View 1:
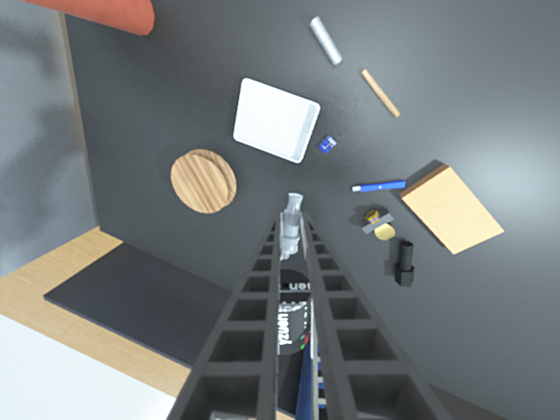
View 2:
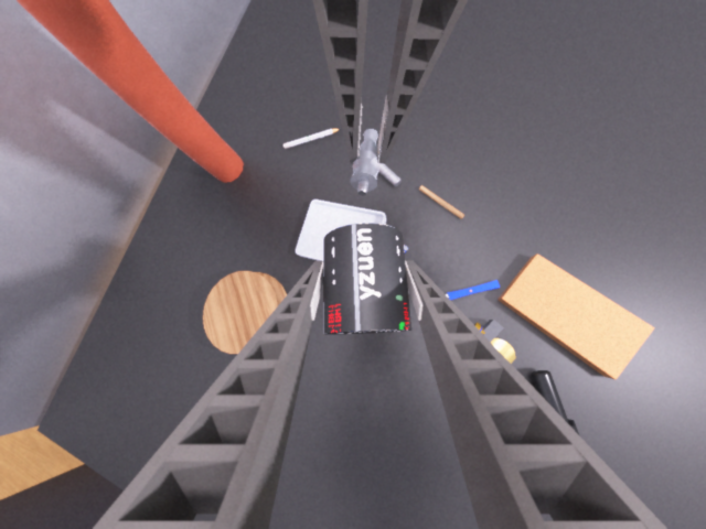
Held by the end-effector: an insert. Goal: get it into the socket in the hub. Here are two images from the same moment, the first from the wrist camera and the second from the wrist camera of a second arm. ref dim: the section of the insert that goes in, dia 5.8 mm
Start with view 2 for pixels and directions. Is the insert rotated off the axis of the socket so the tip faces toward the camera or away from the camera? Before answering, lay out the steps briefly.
Tip at (362, 193)
30 mm back along its center line: (368, 153)
If it were straight, that would be at (359, 148)
The difference has a component of 4.1 px away from the camera
At about 1.17 px/mm, that's 4.1 / 1.17 = 3.5 mm
Its back end leans asin(3.5 / 30) = 7° that way, so its tip points toward the camera
=> Toward
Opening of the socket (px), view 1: (285, 284)
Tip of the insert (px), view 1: (284, 257)
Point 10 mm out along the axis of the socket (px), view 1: (285, 274)
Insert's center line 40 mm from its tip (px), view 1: (294, 203)
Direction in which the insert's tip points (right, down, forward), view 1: [-0.15, 0.93, 0.32]
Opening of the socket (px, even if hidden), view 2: (364, 240)
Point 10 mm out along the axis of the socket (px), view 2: (363, 223)
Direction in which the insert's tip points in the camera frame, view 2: [-0.13, 0.91, -0.39]
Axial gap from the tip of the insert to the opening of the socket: 27.5 mm
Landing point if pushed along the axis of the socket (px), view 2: (364, 239)
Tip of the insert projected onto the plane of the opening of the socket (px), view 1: (285, 287)
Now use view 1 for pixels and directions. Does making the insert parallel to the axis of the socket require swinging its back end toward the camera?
Yes
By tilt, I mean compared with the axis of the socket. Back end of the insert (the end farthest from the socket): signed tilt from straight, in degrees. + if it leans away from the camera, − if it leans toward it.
6°
